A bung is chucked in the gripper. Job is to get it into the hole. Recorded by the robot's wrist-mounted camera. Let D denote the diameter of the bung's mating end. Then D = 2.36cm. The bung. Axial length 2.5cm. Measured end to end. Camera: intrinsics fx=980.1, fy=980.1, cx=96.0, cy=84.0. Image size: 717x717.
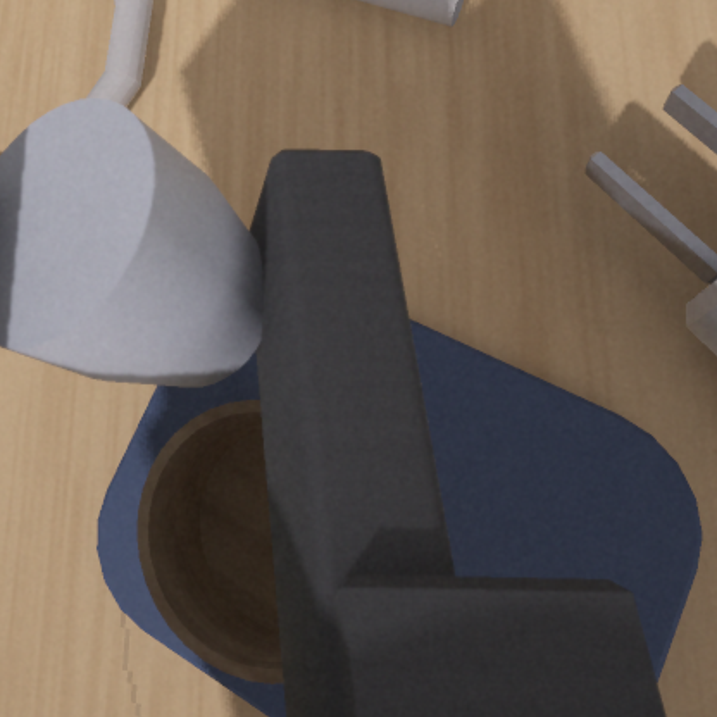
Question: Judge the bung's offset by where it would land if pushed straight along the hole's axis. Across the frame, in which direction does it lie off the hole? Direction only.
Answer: left

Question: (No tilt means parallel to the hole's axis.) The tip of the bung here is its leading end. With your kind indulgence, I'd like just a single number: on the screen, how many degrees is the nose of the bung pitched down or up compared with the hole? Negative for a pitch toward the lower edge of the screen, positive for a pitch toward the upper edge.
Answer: -12°

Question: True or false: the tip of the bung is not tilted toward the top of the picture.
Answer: True
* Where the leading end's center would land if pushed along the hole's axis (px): [216, 314]

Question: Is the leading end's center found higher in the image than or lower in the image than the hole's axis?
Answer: Higher
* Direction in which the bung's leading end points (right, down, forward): [0.65, 0.47, 0.60]
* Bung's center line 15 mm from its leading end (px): [115, 254]

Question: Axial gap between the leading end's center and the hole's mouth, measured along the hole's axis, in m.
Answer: Unclear from nearly end-on: probably 0.0030 to 0.0160 m. A look from the side would settle it.

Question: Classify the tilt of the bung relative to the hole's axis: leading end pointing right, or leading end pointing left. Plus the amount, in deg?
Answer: 23 degrees right

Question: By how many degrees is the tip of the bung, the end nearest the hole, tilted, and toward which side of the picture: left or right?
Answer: 23° to the right
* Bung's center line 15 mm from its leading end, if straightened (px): [169, 278]
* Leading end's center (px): [204, 304]
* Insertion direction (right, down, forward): [0.32, 0.36, 0.88]
